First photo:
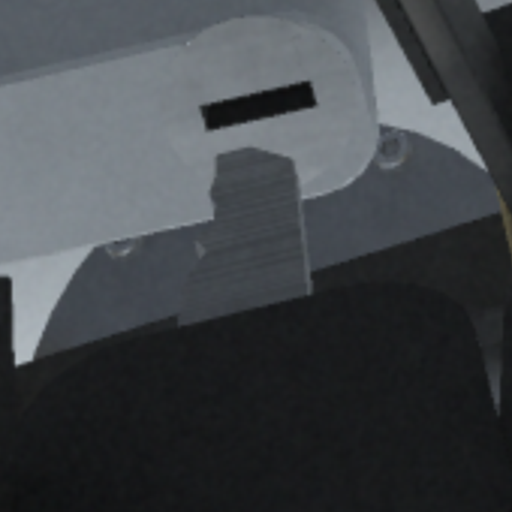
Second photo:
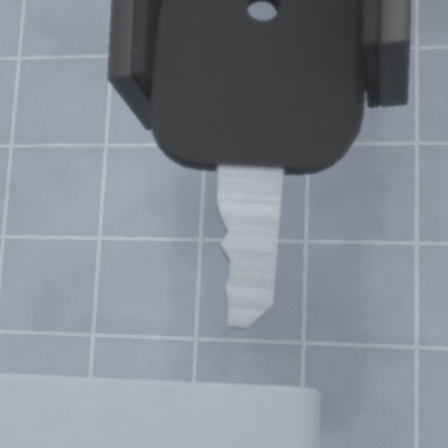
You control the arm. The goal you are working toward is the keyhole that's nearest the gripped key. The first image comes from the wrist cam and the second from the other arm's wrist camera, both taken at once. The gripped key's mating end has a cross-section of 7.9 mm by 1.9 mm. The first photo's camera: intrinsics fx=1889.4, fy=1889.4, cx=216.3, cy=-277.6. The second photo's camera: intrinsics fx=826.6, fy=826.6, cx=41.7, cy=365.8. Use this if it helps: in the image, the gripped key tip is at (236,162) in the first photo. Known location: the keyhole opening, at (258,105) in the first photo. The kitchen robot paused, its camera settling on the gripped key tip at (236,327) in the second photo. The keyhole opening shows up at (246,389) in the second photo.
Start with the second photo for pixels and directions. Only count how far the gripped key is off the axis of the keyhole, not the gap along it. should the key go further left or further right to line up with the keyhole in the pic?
further right
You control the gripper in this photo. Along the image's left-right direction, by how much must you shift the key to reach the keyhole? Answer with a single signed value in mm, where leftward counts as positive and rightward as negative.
-1 mm
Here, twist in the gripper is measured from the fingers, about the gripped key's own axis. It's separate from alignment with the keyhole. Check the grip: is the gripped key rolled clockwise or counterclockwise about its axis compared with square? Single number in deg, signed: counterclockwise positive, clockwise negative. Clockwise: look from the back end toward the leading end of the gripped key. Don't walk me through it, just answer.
15.2
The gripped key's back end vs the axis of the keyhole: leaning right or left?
Right
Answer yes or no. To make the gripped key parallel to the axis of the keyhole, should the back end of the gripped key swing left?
Yes
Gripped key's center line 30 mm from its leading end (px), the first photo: (251,448)
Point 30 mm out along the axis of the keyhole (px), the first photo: (255,362)
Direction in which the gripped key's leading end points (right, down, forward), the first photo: [-0.02, -0.27, 0.96]
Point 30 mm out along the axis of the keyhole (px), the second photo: (255,146)
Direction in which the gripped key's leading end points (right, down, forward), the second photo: [-0.10, 0.99, -0.08]
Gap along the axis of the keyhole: 7 mm
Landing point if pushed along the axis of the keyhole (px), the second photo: (234,388)
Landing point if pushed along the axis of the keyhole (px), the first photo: (238,109)
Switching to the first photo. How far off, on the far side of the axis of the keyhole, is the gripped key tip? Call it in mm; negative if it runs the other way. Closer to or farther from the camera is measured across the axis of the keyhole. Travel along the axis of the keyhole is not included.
0
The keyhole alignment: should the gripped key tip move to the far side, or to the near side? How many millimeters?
0 mm
